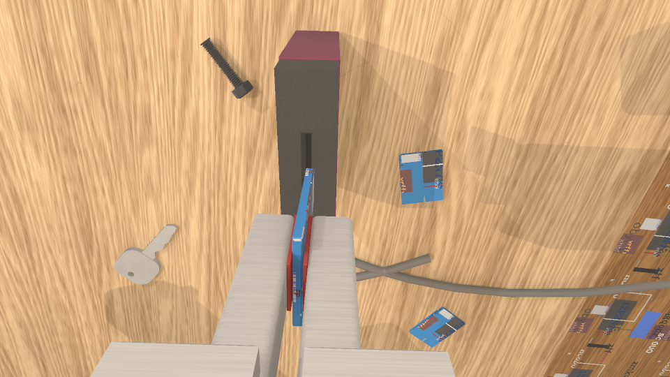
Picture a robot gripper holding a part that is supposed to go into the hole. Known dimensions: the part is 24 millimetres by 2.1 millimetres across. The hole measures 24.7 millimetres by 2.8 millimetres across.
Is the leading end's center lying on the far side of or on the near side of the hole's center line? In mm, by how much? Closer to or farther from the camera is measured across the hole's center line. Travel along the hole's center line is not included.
1.8 mm to the near side
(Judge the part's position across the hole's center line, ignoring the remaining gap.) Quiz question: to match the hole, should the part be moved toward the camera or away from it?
Away from it
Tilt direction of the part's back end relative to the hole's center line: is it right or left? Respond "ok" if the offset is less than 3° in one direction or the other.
ok
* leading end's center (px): (309, 207)
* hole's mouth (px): (307, 168)
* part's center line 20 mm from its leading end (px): (302, 250)
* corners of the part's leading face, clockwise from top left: (306, 168), (314, 168), (312, 242), (305, 242)
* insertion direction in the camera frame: [-0.01, -0.48, 0.88]
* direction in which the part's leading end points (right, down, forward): [0.02, -0.47, 0.88]
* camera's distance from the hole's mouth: 13.8 cm
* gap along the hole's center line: 28.0 mm
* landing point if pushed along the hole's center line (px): (314, 164)
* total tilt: 1°
